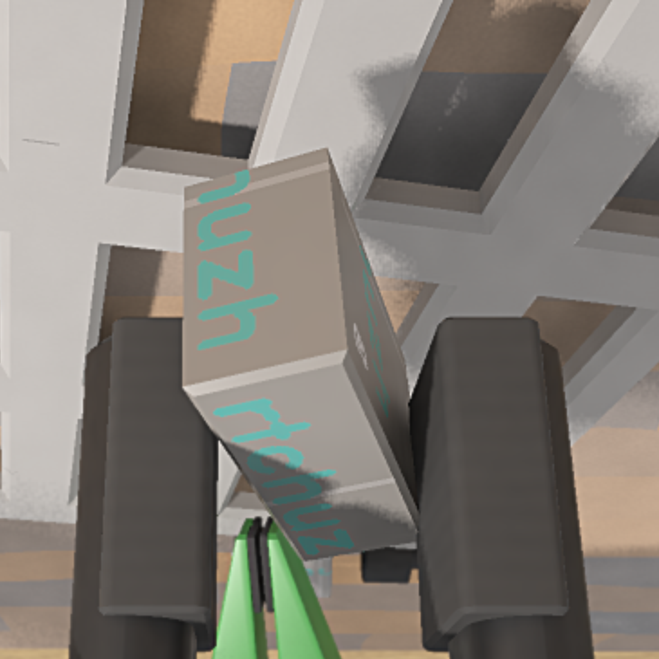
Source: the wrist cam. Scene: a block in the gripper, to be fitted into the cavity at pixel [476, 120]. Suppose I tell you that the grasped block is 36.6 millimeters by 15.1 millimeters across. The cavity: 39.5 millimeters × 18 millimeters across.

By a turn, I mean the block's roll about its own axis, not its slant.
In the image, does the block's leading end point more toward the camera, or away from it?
away
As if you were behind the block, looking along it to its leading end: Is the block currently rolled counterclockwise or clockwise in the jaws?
counterclockwise
